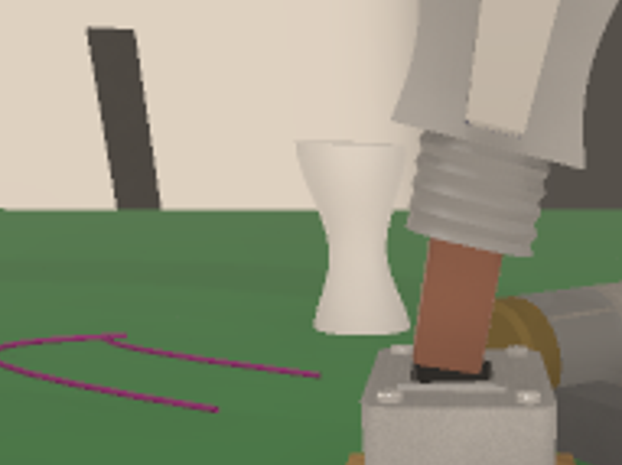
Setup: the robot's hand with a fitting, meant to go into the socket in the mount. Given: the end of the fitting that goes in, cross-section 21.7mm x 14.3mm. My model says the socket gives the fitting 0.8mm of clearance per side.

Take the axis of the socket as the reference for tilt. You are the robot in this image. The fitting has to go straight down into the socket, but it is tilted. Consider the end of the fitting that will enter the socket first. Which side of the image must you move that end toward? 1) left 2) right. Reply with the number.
2
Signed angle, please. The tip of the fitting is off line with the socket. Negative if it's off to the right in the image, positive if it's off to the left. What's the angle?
11°
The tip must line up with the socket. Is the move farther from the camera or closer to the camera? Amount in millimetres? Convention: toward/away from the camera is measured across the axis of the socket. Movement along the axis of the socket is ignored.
Can't tell exactly from this view: somewhere between 12 mm closer and 1 mm farther. A closer look or another angle would help.
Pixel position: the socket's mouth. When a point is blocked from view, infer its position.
[452, 369]
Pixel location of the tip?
[446, 359]
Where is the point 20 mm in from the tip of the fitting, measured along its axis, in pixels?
[462, 261]
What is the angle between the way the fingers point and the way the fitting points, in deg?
0
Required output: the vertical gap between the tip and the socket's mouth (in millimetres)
1
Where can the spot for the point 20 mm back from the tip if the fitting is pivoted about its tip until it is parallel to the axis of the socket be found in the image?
[443, 259]
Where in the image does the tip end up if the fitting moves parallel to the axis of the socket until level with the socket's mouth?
[446, 366]
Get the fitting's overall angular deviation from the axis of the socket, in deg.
11
